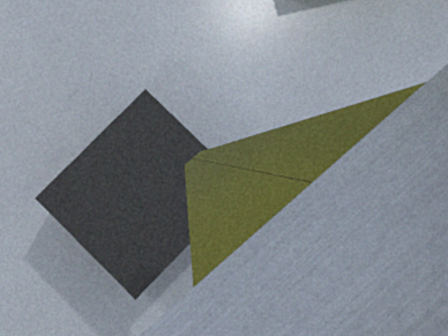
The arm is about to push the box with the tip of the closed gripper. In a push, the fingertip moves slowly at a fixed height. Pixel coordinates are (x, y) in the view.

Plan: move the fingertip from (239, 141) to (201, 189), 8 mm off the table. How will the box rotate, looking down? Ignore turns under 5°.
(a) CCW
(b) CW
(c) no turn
b
